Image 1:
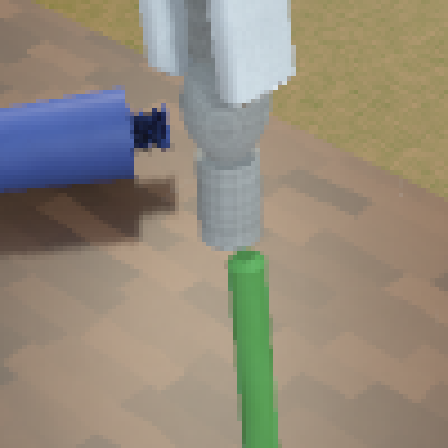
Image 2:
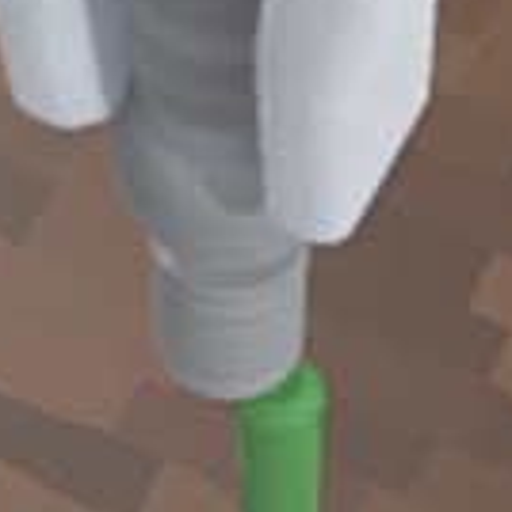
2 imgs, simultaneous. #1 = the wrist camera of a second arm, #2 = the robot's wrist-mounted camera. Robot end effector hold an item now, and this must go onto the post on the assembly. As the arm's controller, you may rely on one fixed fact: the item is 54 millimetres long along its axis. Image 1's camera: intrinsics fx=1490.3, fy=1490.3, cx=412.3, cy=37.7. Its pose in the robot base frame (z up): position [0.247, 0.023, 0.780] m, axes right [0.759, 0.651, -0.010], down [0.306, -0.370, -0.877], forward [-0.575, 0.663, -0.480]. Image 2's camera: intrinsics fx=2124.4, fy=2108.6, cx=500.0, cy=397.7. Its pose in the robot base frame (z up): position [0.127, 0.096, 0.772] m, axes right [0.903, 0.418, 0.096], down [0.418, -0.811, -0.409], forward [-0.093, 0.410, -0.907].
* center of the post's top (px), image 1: [246, 254]
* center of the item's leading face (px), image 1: [230, 233]
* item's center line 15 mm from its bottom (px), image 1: [227, 154]
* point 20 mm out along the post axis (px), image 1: [237, 151]
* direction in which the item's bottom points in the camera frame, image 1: [-0.02, 0.90, 0.44]
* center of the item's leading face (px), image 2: [229, 337]
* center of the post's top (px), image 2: [278, 383]
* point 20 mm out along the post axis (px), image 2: [279, 251]
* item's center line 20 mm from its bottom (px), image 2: [228, 183]
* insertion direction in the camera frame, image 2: [-0.10, 0.41, 0.91]
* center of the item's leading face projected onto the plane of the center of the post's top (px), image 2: [229, 345]
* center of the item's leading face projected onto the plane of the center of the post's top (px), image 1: [231, 241]
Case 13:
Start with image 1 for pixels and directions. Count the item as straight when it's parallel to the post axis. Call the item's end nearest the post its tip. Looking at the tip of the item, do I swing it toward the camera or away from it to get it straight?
Away
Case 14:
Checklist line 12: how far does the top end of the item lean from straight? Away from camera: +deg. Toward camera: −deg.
3°
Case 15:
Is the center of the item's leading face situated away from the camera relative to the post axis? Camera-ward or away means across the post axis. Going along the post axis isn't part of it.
yes
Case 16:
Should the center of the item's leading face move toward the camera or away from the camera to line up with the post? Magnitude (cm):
0.4 cm toward
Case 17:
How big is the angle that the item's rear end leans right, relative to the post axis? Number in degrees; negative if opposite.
2
